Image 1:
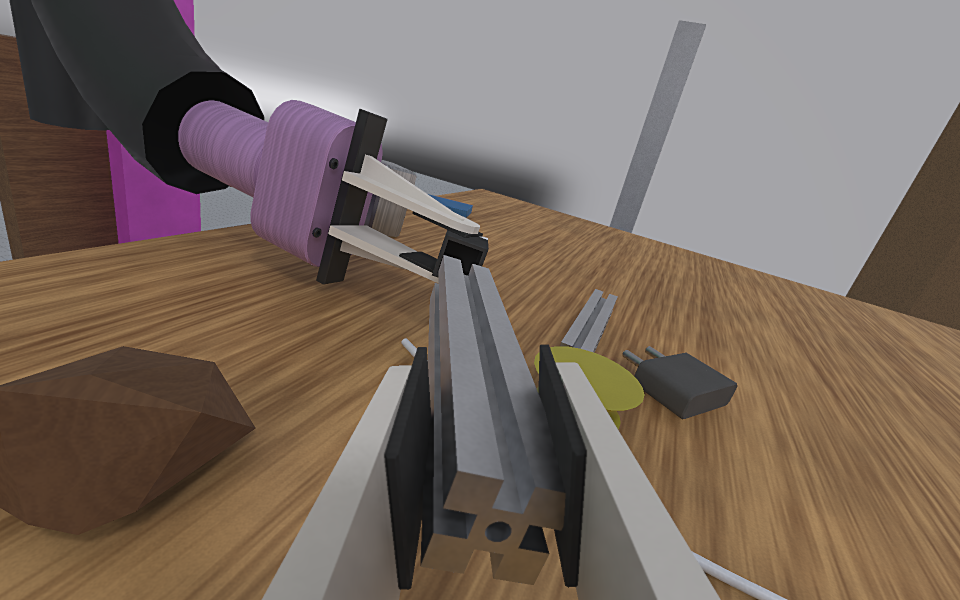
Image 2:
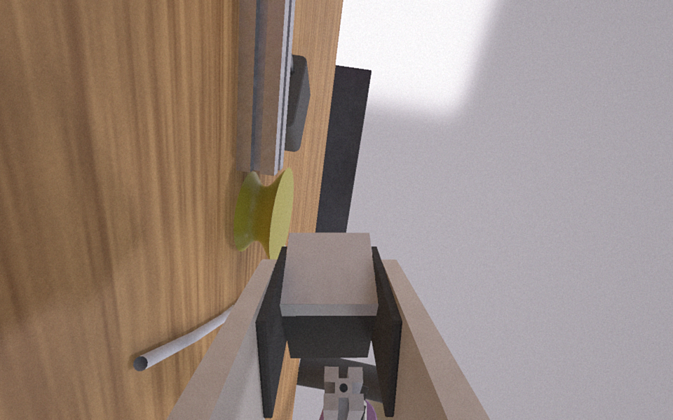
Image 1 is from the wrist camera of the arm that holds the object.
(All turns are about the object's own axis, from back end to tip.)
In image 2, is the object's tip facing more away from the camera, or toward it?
toward
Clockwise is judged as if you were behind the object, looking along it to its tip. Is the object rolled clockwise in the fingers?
yes
